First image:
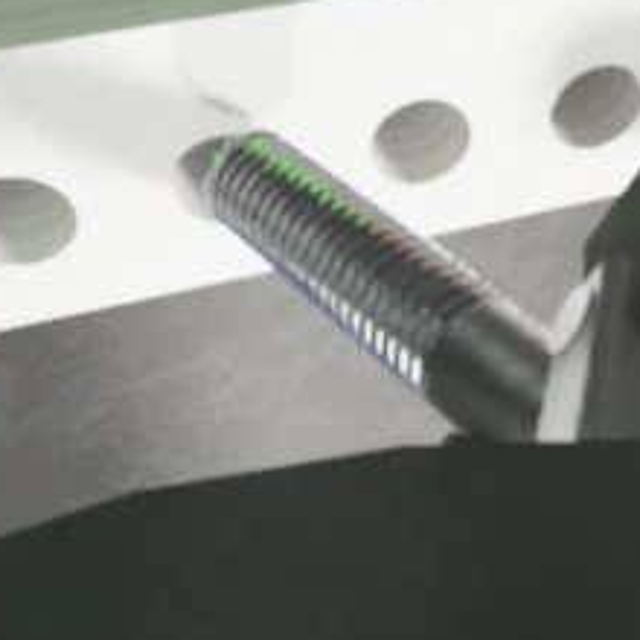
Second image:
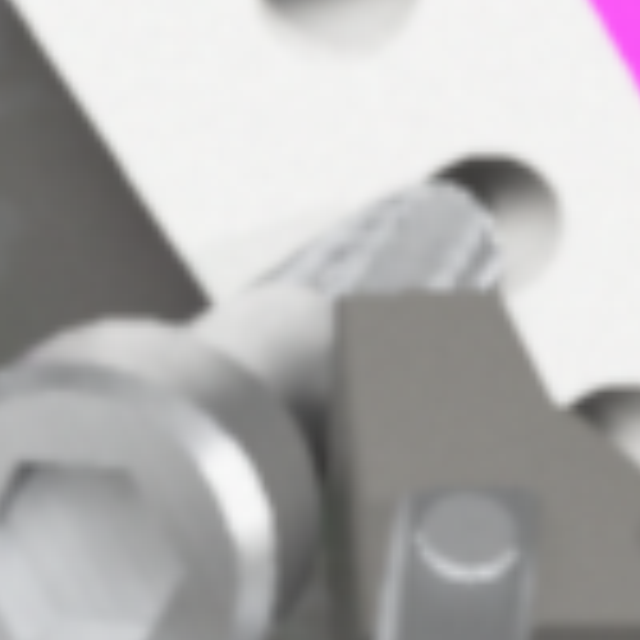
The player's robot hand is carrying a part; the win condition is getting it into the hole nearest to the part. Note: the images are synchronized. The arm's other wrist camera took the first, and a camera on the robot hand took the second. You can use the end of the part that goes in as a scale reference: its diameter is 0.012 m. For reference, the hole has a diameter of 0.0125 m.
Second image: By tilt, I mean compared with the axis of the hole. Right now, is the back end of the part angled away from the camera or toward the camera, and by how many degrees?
Toward the camera, 16 degrees
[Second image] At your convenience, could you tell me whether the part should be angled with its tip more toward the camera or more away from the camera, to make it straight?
Toward
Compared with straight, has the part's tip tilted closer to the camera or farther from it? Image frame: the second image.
Farther from the camera.
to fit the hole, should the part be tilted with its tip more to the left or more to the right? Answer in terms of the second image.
left
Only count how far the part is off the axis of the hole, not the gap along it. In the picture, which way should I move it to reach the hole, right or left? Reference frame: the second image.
right
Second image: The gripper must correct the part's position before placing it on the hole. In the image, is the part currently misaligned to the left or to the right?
To the left
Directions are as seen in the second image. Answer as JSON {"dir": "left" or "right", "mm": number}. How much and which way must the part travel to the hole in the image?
{"dir": "right", "mm": 4.8}
